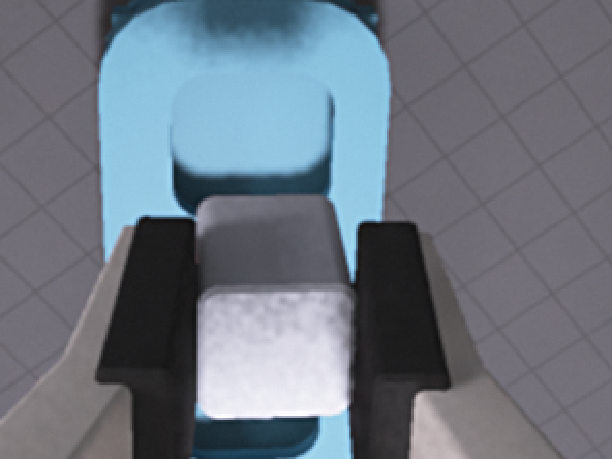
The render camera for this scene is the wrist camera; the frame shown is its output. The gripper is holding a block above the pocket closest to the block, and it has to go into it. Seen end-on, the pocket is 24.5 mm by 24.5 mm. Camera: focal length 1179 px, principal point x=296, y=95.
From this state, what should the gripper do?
It's lined up and straight, so push it straight in.
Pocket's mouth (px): x=252, y=148
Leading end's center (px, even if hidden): x=265, y=254
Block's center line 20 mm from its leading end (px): x=276, y=347
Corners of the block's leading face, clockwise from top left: x=202, y=198, x=331, y=197, x=326, y=306, x=202, y=309
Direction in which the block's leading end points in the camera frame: [-0.08, -0.38, 0.92]
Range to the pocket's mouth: 17.9 cm
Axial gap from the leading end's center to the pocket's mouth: 33.6 mm
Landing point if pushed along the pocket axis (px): x=252, y=140
